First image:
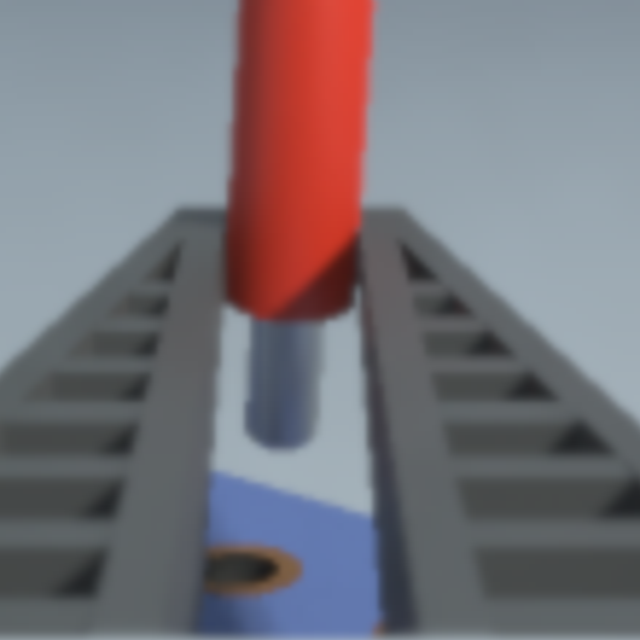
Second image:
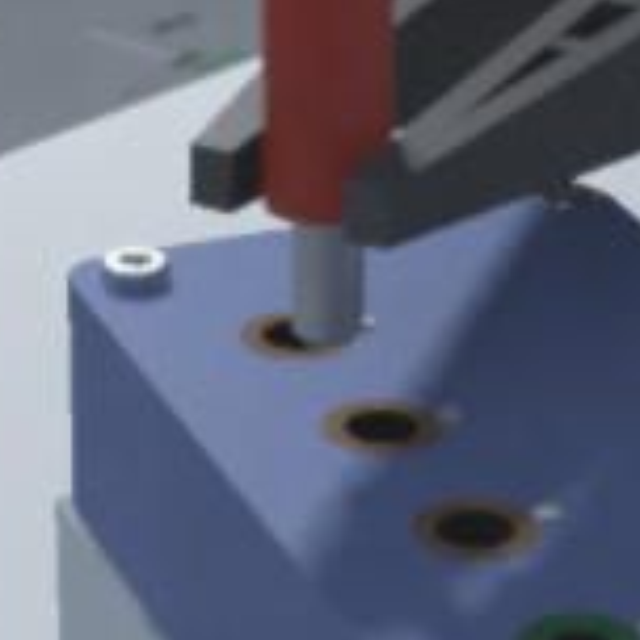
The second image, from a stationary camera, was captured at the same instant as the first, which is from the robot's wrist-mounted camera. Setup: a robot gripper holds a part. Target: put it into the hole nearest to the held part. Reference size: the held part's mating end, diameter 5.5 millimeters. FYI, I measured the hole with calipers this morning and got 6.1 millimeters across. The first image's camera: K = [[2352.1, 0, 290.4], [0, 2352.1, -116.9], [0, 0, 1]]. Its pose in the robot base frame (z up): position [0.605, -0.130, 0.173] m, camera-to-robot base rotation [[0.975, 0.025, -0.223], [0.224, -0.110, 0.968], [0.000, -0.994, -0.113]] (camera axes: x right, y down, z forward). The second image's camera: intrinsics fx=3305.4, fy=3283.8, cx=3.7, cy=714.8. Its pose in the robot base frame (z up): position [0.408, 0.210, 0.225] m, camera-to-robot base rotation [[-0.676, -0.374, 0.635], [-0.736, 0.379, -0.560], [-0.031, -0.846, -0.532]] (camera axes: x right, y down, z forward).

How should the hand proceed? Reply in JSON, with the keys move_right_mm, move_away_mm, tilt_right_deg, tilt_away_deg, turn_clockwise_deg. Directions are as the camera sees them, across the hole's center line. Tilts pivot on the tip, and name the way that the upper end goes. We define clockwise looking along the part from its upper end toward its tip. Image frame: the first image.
{"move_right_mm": -3.1, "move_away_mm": -3.4, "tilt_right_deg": -3, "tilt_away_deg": 3, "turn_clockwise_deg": 0}
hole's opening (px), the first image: (238, 569)
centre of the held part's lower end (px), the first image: (280, 440)
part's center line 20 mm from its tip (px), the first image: (295, 182)
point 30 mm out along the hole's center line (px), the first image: (237, 169)
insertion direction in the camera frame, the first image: [0.00, 0.99, 0.11]
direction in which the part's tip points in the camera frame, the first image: [-0.06, 0.98, 0.16]
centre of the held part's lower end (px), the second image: (328, 338)
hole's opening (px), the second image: (381, 427)
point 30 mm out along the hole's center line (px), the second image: (393, 72)
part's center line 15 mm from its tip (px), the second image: (328, 154)
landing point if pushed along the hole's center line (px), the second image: (326, 434)
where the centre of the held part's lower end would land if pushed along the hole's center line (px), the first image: (280, 551)
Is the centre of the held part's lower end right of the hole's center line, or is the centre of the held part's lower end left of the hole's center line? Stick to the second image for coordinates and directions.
left
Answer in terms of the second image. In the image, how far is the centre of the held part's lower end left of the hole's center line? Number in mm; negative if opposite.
+4.4
